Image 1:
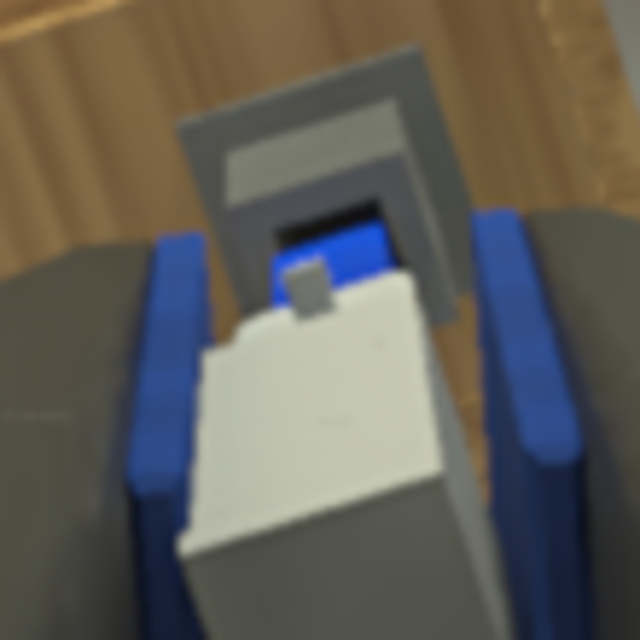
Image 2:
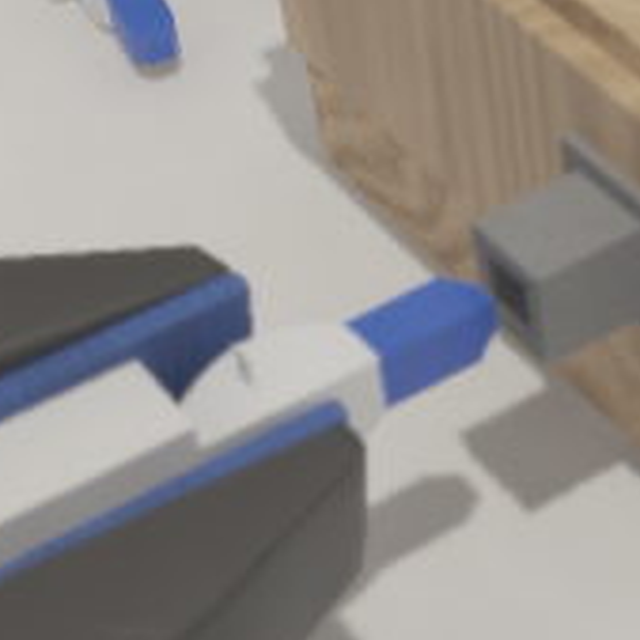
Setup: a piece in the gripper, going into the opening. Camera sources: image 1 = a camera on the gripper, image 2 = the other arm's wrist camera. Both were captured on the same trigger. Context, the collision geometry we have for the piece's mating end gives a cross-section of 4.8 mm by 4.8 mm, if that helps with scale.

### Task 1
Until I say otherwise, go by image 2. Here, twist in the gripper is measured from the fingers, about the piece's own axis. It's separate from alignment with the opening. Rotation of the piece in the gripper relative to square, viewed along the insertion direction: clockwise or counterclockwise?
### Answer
Counterclockwise
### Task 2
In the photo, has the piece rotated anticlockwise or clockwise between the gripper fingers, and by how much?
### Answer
It has rotated 14° anticlockwise between the fingers.
